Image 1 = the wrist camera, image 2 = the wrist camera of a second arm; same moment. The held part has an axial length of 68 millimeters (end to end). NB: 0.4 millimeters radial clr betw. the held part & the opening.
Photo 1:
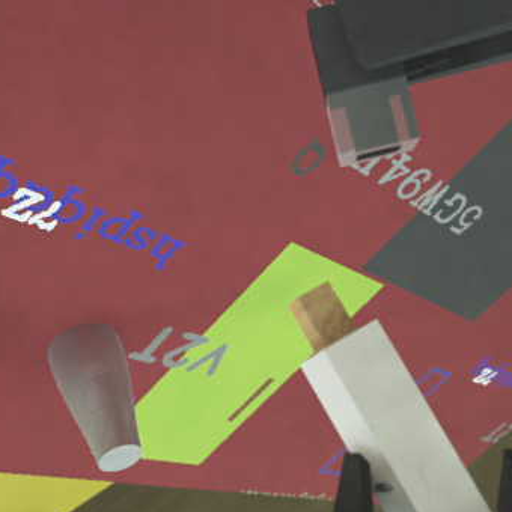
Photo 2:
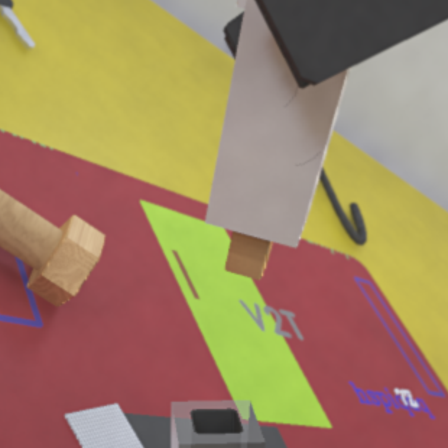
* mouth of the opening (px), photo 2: (216, 421)

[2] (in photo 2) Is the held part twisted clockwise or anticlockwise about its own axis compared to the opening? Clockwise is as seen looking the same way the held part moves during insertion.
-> clockwise

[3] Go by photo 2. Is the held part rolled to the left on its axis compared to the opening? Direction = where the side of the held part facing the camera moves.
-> yes
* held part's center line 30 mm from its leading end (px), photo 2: (287, 94)

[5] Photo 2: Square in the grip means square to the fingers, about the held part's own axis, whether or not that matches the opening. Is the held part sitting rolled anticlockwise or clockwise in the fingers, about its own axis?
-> clockwise

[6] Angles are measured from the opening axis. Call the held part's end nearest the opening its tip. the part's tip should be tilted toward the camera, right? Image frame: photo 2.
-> yes

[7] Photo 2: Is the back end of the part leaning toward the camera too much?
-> Yes
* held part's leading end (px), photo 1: (307, 293)
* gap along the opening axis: 20.0 mm
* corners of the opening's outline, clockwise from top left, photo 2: (191, 410), (234, 409), (242, 432), (196, 433)
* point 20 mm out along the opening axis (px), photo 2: (221, 303)

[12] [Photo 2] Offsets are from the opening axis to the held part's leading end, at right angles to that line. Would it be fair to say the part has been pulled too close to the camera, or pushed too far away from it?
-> pushed
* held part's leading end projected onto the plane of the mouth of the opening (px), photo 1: (279, 171)
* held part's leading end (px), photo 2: (246, 266)

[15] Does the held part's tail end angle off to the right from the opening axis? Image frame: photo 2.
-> yes
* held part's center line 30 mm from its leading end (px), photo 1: (404, 459)
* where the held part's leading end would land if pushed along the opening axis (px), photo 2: (240, 372)
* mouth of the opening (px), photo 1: (378, 153)

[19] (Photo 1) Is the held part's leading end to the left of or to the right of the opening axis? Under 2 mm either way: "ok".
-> left
